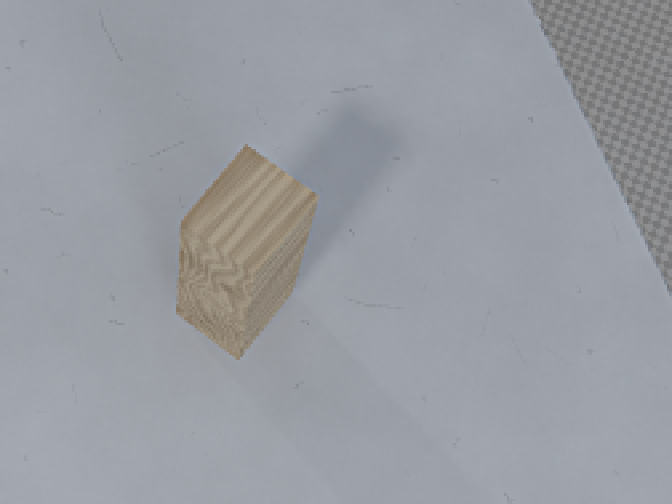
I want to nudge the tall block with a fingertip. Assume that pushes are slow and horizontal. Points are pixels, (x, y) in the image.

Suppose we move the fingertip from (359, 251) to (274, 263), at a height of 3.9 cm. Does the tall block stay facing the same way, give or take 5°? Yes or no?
Yes
